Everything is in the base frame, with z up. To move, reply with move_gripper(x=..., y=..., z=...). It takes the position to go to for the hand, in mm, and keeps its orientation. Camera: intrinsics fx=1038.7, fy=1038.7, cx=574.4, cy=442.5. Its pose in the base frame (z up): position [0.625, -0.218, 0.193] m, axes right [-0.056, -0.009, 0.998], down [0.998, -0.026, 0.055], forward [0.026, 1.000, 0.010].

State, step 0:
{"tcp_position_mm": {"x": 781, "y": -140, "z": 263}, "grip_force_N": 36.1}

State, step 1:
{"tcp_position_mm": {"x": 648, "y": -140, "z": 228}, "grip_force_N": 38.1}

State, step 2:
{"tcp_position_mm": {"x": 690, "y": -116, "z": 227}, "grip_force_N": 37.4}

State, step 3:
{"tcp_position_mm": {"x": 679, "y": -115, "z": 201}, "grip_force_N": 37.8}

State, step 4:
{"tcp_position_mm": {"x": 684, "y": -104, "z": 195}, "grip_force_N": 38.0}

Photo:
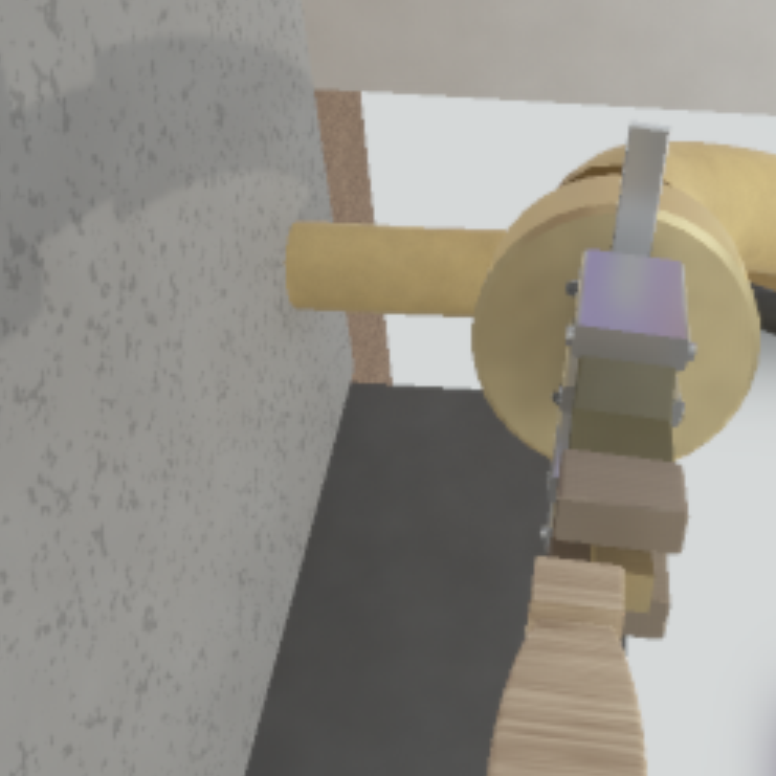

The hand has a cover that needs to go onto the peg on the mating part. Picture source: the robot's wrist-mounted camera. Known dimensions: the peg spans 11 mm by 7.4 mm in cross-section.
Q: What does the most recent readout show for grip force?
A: 38.0 N

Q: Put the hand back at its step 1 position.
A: move_gripper(x=648, y=-140, z=228)

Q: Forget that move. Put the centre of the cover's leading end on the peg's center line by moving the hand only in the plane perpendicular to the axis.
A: move_gripper(x=684, y=-104, z=203)
